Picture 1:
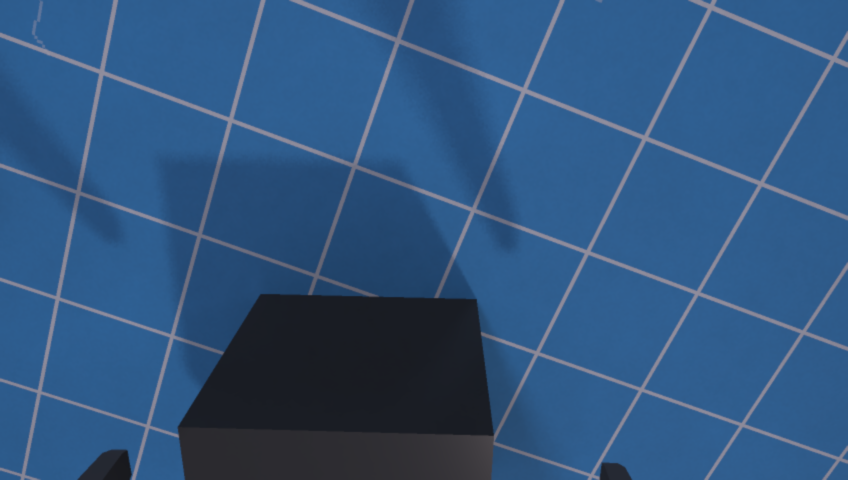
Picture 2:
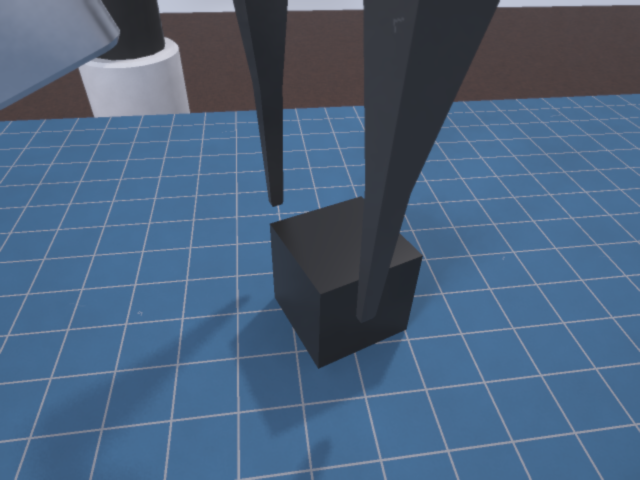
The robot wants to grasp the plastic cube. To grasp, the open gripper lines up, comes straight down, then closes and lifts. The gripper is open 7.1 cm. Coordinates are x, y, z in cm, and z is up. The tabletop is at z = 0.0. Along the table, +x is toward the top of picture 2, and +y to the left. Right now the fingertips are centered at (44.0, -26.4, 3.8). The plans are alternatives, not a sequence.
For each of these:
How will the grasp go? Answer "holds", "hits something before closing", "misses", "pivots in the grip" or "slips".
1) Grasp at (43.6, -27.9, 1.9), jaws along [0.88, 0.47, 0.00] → holds
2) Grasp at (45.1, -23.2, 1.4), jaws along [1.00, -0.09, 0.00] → misses
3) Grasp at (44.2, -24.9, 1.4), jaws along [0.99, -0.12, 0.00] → slips
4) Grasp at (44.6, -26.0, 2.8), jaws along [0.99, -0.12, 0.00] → slips
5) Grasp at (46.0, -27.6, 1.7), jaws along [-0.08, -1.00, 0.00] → slips
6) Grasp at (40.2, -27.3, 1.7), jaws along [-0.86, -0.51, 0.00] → hits something before closing
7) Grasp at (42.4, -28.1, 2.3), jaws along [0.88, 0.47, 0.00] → hits something before closing
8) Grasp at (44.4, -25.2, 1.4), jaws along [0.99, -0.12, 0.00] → slips
